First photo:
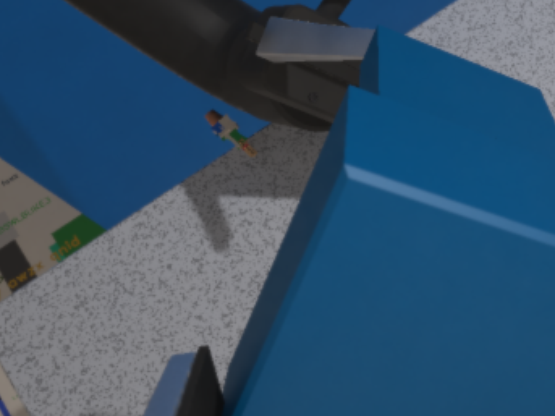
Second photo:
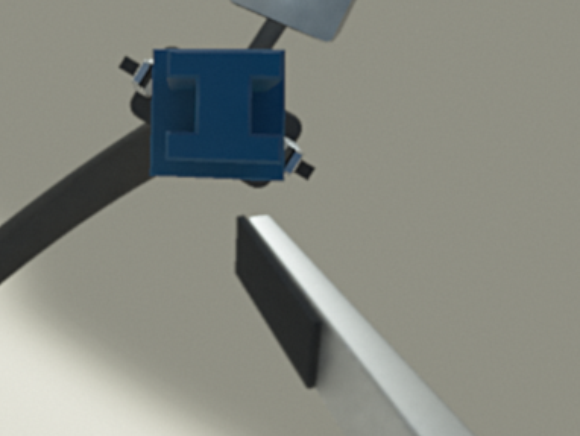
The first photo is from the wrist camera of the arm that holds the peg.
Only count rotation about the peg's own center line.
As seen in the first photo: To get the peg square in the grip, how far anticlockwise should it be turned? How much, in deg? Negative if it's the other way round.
+30

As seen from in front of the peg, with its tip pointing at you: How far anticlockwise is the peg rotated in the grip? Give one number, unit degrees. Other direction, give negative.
+30
